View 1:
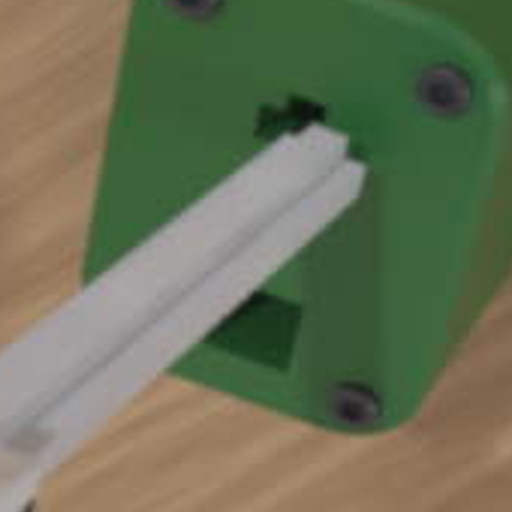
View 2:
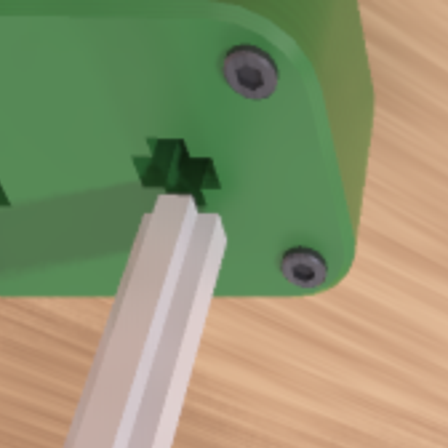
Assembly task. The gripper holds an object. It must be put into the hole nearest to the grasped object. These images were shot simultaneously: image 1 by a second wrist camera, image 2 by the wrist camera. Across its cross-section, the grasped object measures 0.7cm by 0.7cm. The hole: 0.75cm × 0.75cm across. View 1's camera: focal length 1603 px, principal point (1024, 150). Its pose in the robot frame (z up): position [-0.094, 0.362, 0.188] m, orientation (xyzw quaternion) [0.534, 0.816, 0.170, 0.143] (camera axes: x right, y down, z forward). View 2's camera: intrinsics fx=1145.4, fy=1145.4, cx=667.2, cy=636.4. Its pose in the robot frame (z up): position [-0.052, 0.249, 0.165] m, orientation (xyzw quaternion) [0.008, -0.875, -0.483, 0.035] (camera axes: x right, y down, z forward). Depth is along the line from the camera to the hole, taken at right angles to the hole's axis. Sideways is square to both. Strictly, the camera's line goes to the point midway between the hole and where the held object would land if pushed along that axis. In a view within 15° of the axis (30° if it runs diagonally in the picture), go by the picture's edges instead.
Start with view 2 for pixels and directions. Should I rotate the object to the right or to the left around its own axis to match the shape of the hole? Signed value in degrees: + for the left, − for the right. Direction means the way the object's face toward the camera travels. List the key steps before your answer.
Across its tip, its midline runs from (149, 227) to (222, 227)
Matched to the hole, that would run from (149, 227) to (222, 227)
So it's rolled about 0°
Final answer: 0
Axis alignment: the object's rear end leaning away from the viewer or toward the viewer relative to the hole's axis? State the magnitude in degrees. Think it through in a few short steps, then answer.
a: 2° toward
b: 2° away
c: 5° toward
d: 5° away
If it were straight, the object would be seen about 41° from end-on
It's seen about 39° from end-on
Its rear end leans 41 - 39 = 2° toward the viewer, so its tip points away from the viewer
Final answer: a
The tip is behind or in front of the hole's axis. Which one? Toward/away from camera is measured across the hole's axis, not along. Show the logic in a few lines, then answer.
View 2: tip at (186, 227), hole at (177, 173)
View 1: tip at (322, 165), hole at (299, 135)
Let g be the gap along the axis, d the offset away from view 2's camera, and s the offset to the right in view 2
s ≈ 2.0 mm
In view 2 it looks 4.5 mm out along the axis: 0.64 g + 0.77 d - 0.01 s = 4.5
In view 1 it looks 3.0 mm across the axis (down is positive): 1.0 d + 0.01 s = 3.0
Solving: g = 3.5 mm, d = 3.0 mm
Final answer: Behind
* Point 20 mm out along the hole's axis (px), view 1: (177, 247)
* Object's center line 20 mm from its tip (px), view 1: (185, 278)
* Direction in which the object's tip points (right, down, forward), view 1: [0.11, -0.41, 0.91]
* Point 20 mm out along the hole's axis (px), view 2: (137, 316)
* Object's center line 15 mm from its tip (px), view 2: (155, 327)
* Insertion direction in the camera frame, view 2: [-0.05, -0.85, 0.53]
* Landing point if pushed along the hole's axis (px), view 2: (192, 204)
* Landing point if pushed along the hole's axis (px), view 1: (340, 147)
